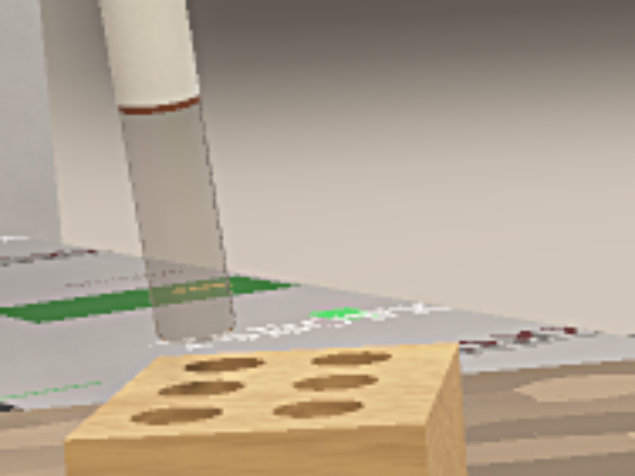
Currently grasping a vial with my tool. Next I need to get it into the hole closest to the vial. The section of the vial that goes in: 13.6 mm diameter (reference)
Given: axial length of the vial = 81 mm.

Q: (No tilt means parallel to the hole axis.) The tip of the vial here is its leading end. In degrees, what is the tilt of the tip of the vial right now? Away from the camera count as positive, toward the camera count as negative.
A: +7.6°
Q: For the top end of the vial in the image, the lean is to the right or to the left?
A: left
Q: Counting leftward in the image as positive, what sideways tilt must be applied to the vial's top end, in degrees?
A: -4.2°
